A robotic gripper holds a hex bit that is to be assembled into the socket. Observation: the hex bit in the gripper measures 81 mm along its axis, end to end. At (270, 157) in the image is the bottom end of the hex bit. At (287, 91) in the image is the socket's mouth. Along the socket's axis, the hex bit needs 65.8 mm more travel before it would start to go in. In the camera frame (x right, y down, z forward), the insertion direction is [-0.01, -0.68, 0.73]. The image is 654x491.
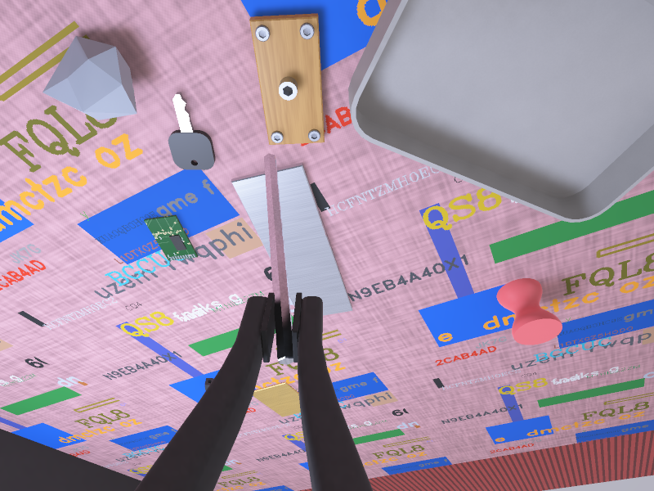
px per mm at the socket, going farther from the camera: 2.0
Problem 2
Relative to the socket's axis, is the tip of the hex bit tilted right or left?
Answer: left
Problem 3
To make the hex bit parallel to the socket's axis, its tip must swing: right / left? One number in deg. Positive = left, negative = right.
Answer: -9
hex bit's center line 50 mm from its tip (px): (278, 262)
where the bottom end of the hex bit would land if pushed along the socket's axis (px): (282, 89)
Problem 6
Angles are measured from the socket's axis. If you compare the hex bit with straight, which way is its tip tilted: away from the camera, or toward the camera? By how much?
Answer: Toward the camera, 6 degrees
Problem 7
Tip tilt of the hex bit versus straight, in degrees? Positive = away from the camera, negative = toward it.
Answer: -6°
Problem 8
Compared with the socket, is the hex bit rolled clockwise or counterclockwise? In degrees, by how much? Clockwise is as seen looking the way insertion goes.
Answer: counterclockwise, 3°
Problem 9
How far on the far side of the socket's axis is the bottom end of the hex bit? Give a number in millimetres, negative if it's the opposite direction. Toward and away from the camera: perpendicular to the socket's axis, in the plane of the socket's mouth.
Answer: 0
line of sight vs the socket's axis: 22°
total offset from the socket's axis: 3 mm
